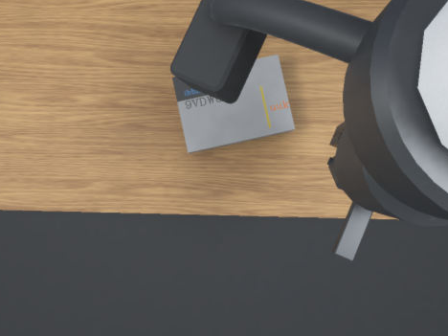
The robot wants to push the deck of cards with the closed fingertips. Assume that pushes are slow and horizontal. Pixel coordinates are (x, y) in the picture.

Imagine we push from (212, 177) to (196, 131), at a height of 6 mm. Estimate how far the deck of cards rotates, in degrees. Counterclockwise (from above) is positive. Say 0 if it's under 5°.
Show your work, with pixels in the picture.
In the picture, it goes mostly up.
The center of mass is at (233, 104).
The push's line passes left of the center of mass.
Pushing up, left of the center of mass, turns it clockwise.
Answer: -22
